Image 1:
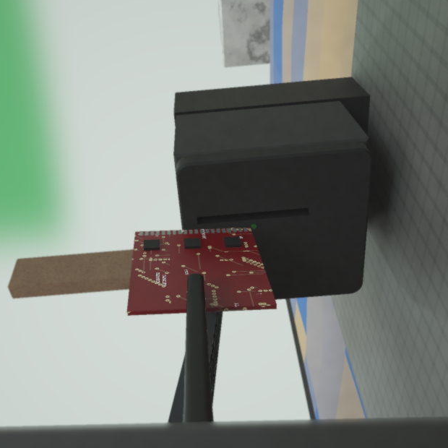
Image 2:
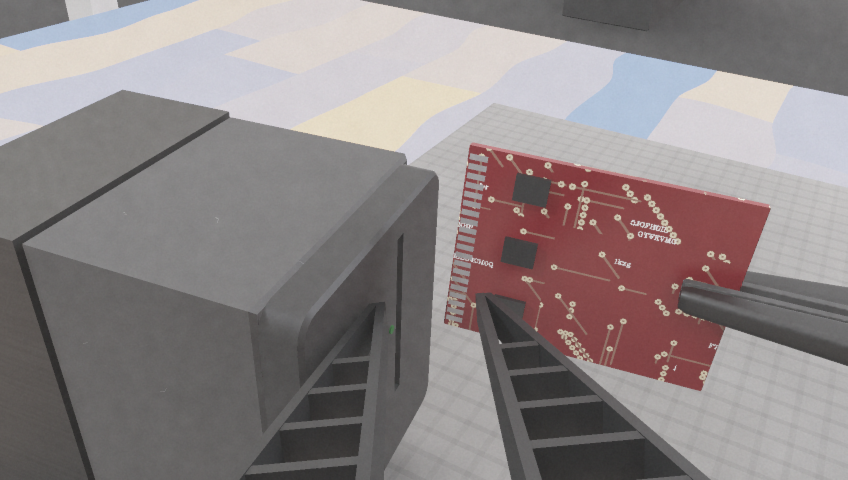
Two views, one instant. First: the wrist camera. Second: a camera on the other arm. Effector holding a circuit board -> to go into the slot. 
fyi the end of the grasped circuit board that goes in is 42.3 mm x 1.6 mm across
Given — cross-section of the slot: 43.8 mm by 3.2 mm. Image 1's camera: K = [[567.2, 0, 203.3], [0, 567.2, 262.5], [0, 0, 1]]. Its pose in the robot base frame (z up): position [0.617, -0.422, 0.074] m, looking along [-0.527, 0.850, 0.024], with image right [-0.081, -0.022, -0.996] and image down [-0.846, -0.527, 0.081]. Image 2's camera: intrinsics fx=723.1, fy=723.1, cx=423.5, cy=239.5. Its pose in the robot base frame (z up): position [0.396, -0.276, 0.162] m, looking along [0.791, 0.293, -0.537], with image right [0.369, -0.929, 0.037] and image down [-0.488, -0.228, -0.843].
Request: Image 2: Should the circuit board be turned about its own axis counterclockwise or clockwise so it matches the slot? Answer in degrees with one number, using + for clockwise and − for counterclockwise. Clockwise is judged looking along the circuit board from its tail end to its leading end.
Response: -4

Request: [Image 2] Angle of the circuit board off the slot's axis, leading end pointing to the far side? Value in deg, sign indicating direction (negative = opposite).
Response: -5

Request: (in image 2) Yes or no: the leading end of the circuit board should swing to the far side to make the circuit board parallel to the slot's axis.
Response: Yes

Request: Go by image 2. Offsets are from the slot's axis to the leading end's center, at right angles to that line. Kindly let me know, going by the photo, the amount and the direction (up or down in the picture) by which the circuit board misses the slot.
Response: Up, 19.8 mm

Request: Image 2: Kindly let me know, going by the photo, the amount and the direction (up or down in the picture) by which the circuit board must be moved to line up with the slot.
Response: Down, 19.8 mm

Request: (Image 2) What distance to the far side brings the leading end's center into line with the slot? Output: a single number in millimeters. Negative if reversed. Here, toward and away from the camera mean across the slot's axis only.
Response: +12.6

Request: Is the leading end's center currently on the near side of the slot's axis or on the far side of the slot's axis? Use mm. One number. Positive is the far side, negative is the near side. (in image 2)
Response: -12.6

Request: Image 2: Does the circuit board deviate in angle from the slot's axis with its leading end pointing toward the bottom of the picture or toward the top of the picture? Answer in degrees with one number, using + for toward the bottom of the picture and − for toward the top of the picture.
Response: 0
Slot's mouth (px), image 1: [253, 216]
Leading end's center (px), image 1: [192, 231]
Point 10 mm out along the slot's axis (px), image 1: [256, 228]
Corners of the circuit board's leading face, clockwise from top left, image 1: [135, 231], [249, 227], [249, 231], [136, 235]
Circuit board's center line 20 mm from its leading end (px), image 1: [195, 255]
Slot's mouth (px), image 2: [398, 318]
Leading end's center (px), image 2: [456, 238]
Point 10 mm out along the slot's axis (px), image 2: [439, 329]
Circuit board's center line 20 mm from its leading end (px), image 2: [551, 261]
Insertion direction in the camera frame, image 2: [-0.93, -0.23, 0.29]
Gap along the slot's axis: 11.7 mm
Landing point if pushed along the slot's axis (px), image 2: [404, 225]
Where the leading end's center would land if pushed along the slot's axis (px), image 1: [192, 216]
